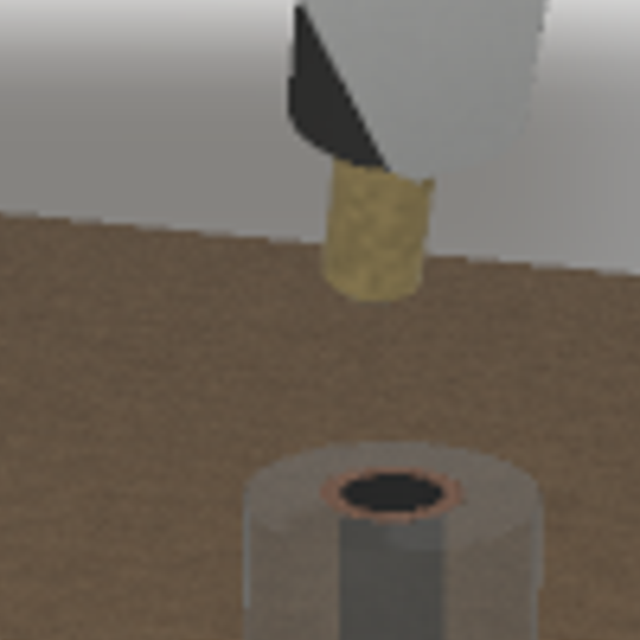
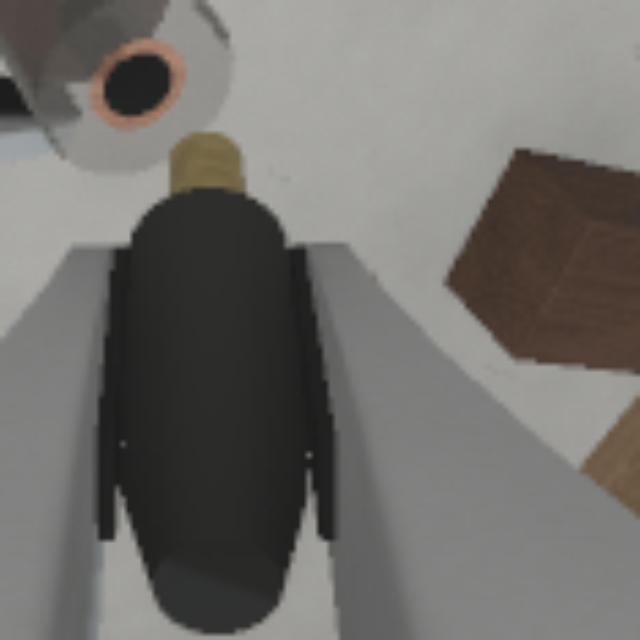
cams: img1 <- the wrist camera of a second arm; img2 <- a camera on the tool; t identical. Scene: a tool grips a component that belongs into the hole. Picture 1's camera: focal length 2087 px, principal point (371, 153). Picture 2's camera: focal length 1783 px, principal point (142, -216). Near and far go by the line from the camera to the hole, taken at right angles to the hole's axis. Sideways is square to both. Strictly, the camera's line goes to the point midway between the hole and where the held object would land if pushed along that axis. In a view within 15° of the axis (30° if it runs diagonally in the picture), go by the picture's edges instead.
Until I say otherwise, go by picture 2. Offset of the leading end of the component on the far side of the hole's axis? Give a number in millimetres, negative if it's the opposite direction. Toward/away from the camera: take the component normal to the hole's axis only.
-0.5
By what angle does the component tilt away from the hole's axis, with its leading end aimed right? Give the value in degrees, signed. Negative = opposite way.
19.0
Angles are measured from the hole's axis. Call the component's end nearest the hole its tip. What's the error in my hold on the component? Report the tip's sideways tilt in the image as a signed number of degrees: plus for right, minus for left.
19.0°
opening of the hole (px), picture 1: (392, 493)
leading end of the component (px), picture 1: (370, 282)
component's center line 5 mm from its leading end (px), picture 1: (379, 208)
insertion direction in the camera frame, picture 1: [0.00, 0.98, 0.21]
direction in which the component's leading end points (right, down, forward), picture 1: [-0.10, 0.83, 0.55]
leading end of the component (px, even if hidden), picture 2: (206, 156)
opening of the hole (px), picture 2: (137, 84)
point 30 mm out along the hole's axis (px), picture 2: (300, 327)
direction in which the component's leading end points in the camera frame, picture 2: [0.02, -0.41, 0.91]
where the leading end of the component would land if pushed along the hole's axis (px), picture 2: (147, 71)
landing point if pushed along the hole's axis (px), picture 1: (370, 489)
